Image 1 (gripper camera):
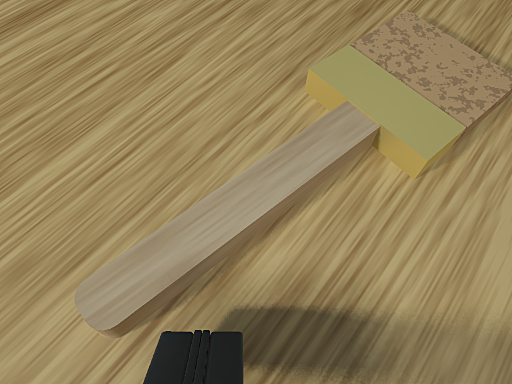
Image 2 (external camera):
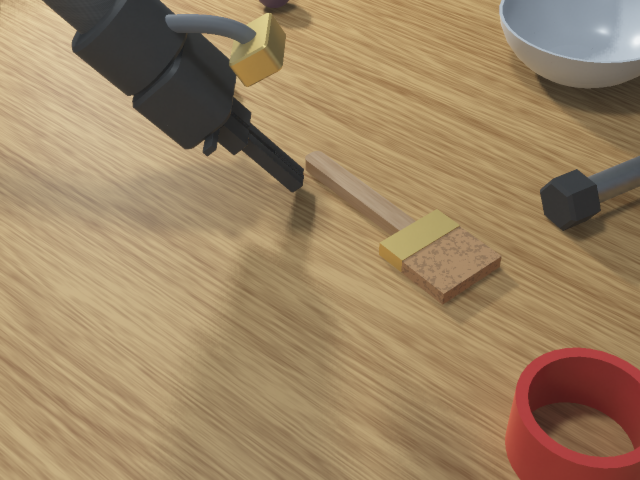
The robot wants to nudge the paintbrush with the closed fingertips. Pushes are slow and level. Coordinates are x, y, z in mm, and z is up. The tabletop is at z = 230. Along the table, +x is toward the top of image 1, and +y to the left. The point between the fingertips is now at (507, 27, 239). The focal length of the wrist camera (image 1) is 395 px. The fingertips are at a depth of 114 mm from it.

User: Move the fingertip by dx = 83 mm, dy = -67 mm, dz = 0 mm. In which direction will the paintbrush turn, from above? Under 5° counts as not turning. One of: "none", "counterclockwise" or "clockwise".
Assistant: none
